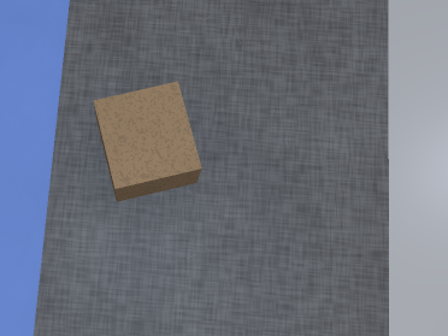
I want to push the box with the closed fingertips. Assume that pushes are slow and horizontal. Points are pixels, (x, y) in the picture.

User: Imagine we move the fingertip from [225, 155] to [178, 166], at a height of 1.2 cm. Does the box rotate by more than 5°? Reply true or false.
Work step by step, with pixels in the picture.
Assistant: In the picture, it goes mostly left.
The center of mass is at [146, 142].
The push's line passes below the center of mass.
Pushing left, below the center of mass, turns it clockwise.
Answer: true
